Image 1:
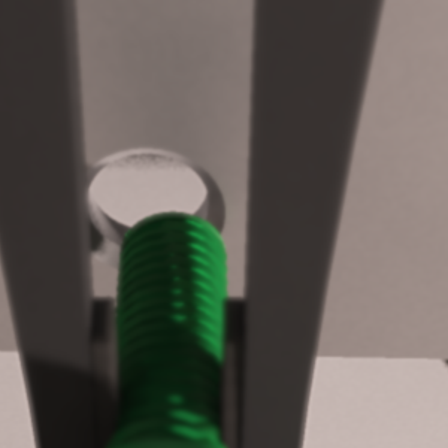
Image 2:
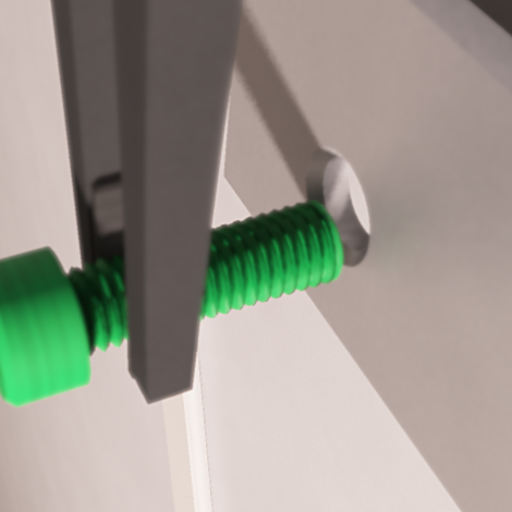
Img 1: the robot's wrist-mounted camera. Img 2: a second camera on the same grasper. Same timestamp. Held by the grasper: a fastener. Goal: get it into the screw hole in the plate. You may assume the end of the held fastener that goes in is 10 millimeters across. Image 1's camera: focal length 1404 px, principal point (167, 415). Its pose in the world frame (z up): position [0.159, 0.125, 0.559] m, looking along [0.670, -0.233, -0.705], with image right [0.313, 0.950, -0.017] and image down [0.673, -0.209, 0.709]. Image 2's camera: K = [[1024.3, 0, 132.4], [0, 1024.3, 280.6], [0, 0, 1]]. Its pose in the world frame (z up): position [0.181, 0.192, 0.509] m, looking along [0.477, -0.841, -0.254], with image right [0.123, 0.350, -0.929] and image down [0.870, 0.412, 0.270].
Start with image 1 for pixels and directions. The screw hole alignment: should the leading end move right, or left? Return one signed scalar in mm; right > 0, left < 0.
-2
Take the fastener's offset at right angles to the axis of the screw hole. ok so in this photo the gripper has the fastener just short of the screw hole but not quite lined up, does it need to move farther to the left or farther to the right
farther to the left
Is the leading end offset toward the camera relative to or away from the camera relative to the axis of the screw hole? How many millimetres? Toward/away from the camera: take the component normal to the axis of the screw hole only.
Away, 2 mm
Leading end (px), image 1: (172, 252)
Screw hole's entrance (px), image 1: (147, 214)
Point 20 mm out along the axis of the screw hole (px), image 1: (140, 362)
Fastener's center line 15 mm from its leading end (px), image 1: (170, 364)
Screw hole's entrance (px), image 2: (336, 207)
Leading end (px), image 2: (322, 240)
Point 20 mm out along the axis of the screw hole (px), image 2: (177, 252)
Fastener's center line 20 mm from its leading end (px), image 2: (162, 287)
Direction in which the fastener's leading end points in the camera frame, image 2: [0.93, -0.27, 0.25]
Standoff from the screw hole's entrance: 3 mm
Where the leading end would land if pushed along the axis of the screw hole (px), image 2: (344, 233)
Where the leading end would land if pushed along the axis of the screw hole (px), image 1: (173, 232)
